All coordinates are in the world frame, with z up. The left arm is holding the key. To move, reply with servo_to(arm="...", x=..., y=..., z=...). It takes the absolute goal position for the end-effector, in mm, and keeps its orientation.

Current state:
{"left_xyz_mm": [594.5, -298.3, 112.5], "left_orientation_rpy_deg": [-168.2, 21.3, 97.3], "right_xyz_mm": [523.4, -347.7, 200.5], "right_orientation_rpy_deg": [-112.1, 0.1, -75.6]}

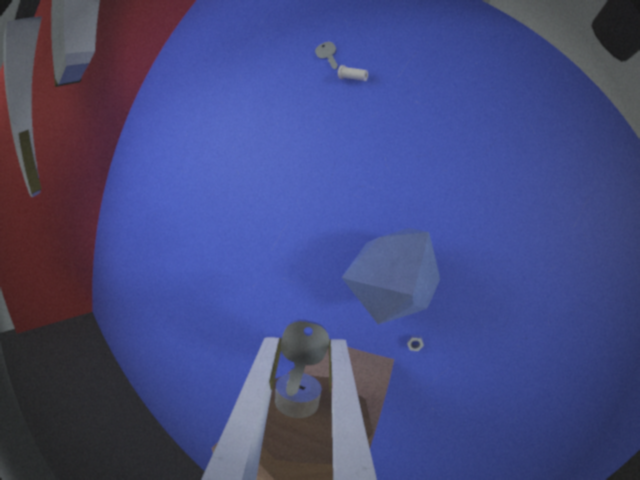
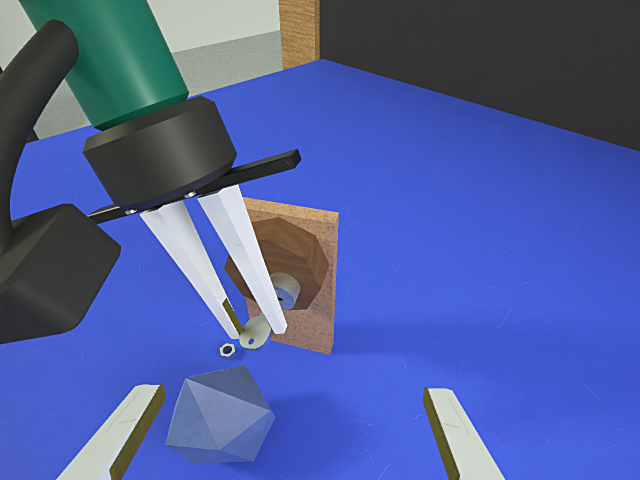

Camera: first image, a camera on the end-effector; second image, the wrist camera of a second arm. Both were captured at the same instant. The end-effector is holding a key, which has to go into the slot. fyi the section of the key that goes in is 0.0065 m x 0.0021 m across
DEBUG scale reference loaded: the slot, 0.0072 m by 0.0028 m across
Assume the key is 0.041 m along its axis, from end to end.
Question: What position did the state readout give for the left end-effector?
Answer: [594.5, -298.3, 112.5]

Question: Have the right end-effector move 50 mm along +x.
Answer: servo_to(arm="right", x=573.4, y=-347.7, z=200.5)

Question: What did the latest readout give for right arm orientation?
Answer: [-112.1, 0.1, -75.6]
